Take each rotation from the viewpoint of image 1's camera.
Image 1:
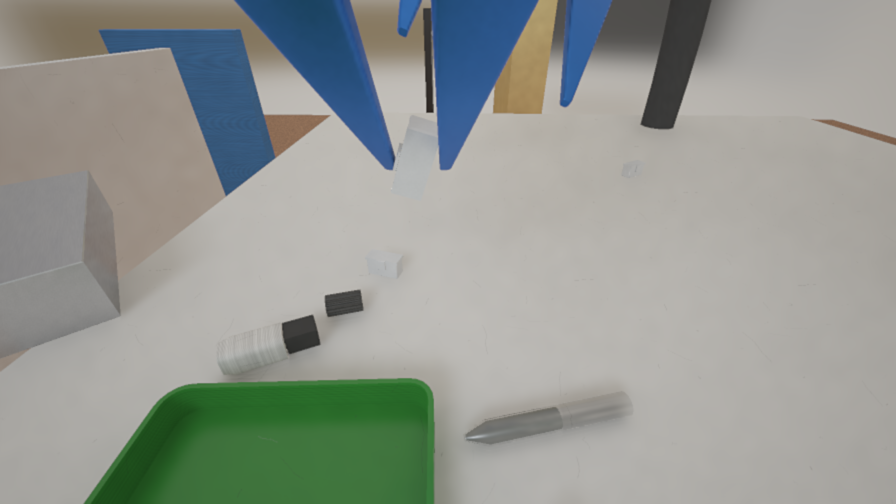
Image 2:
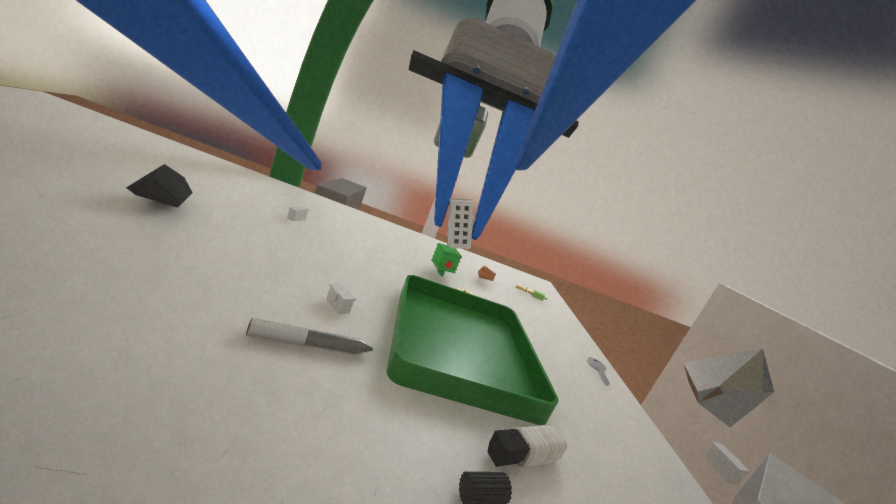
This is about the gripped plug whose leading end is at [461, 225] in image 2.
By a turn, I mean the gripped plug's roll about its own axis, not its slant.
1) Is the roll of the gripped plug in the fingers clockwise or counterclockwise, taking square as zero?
Clockwise
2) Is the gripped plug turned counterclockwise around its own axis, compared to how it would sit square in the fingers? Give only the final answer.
No
